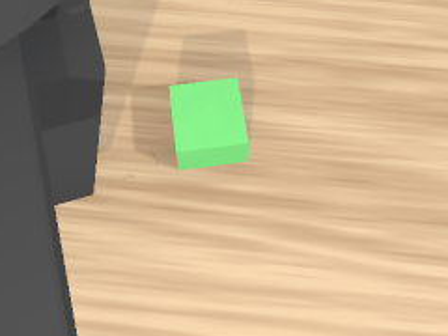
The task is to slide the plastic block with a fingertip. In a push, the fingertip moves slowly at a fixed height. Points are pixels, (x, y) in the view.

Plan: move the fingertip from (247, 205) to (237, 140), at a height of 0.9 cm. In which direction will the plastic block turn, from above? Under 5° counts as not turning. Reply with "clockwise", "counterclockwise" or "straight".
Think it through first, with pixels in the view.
In the view, it goes mostly up.
The center of mass is at (208, 123).
The push's line passes right of the center of mass.
Pushing up, right of the center of mass, turns it counterclockwise.
Answer: counterclockwise
